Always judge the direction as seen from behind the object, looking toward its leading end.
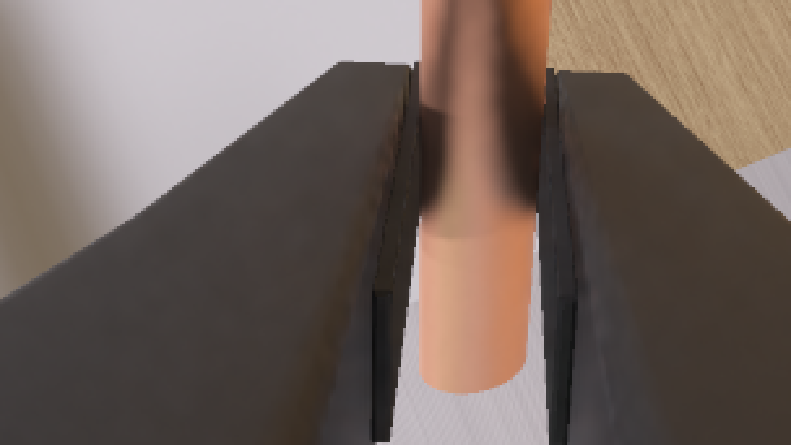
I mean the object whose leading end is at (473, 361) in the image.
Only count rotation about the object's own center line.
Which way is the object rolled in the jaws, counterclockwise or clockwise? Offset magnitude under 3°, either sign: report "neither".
Counterclockwise
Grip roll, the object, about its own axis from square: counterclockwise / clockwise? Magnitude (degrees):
Counterclockwise, 25°
